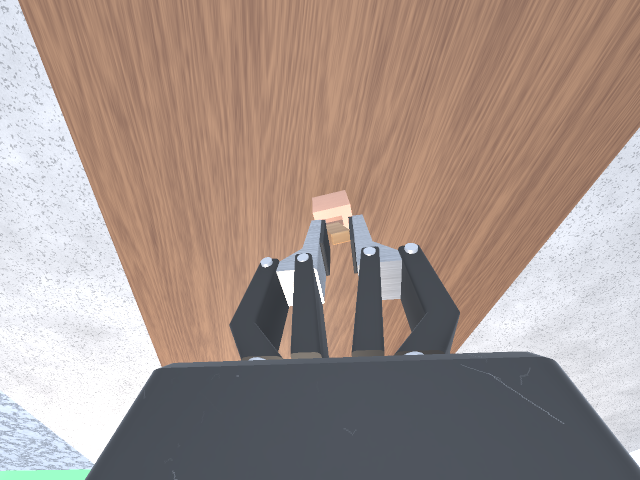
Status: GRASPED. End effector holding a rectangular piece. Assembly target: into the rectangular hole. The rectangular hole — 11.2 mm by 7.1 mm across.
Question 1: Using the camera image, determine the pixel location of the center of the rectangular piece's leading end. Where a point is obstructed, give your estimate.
x=330, y=228
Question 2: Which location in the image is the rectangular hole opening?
x=334, y=222
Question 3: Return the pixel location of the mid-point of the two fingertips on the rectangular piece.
x=338, y=234
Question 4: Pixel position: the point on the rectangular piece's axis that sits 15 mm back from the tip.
x=336, y=232
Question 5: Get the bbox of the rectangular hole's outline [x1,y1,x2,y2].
[324, 215, 343, 228]
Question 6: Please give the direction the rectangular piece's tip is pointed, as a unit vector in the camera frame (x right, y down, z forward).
[-0.15, -0.22, 0.96]
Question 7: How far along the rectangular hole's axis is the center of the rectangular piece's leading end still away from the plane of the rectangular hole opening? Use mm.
9.8 mm
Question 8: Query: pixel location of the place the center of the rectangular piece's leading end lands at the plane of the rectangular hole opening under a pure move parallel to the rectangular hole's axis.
x=329, y=220
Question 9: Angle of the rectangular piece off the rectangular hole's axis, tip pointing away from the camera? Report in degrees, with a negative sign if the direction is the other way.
18
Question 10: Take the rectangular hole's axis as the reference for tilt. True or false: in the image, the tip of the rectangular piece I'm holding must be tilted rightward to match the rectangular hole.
True
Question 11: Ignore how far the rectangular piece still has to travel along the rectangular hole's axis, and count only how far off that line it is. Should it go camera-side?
No.
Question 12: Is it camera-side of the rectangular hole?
Yes.
